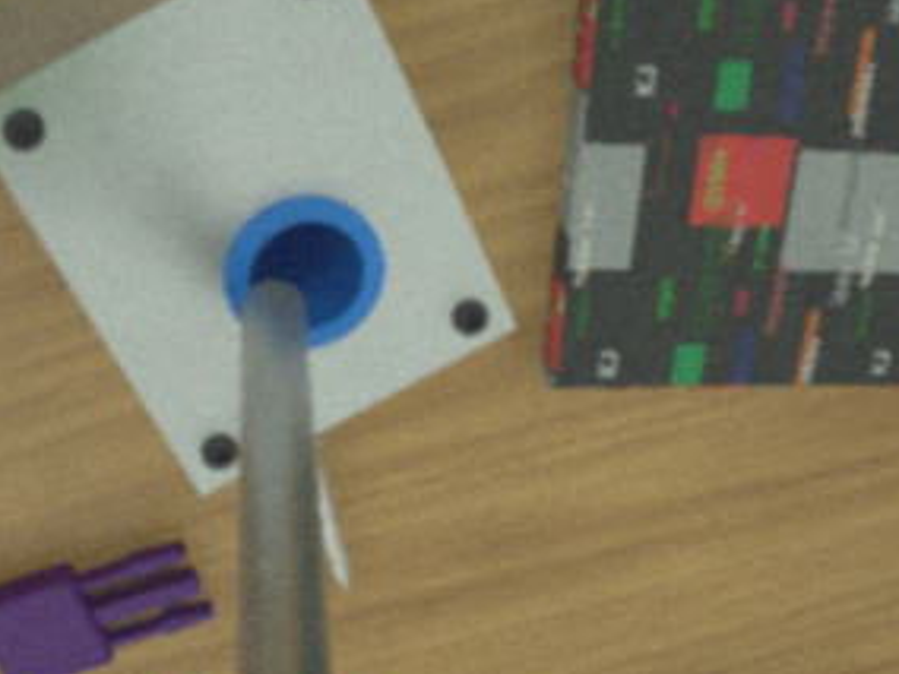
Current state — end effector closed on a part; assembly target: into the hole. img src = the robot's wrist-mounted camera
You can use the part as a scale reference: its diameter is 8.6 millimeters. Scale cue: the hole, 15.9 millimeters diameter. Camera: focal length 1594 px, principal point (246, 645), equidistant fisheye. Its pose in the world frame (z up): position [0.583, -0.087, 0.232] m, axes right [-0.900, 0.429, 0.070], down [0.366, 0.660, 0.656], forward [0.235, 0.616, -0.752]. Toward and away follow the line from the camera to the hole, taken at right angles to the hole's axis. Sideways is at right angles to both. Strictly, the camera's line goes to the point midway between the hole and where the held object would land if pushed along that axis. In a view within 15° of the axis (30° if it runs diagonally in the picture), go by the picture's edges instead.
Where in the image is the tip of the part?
(272, 310)
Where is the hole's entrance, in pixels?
(306, 276)
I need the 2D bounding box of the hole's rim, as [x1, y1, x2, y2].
[248, 221, 364, 330]
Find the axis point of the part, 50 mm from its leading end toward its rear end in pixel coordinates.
(279, 496)
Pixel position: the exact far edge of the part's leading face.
(287, 336)
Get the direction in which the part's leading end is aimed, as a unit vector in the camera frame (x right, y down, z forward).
[0.00, -0.57, 0.82]
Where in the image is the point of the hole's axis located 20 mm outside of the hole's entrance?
(347, 341)
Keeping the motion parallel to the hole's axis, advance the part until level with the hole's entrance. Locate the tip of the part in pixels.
(271, 307)
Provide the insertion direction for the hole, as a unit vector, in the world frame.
[0.16, 0.00, -0.99]
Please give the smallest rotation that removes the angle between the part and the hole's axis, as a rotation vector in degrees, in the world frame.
[-7, -10, -1]
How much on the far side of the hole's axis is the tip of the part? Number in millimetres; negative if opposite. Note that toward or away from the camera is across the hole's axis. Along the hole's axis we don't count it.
+1
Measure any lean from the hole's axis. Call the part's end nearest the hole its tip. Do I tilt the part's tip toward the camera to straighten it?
Yes.
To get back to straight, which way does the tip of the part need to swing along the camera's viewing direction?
Toward the camera
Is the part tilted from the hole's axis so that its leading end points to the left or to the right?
Right
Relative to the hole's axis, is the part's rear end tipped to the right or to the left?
Left
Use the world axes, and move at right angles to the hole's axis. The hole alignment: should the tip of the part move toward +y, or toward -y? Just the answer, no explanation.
-y
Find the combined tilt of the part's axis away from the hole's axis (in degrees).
13°
